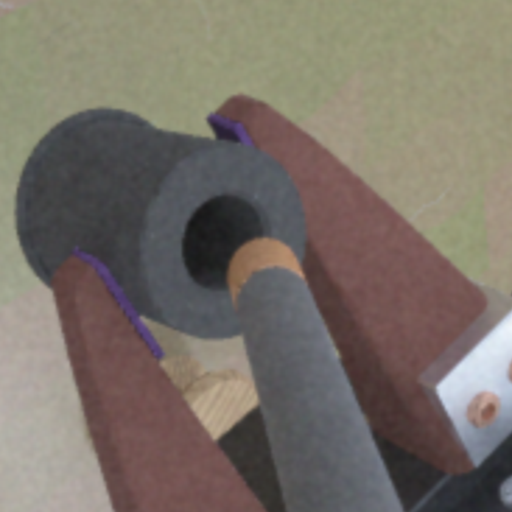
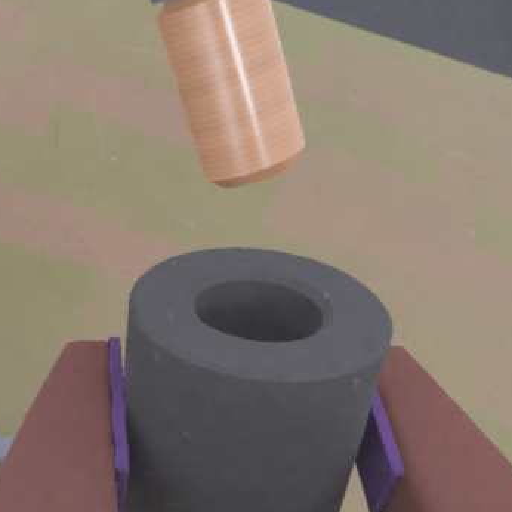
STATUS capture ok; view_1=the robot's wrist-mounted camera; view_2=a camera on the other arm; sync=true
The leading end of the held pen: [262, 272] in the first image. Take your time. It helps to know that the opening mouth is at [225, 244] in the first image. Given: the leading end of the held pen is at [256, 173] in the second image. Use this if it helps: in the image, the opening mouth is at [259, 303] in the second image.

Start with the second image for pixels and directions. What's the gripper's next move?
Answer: Tilt the held pen's tail end 24 degrees to the right and 7 degrees toward the viewer, pivoting on its leading end. Shift the held pen 1.9 mm to the right. Then push it straight in.
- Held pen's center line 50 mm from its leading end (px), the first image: [311, 415]
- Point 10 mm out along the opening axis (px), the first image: [268, 256]
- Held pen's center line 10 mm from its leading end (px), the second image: [220, 39]
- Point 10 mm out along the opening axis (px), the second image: [279, 191]
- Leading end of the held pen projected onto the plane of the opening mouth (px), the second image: [235, 304]
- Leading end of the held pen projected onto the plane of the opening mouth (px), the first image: [214, 257]
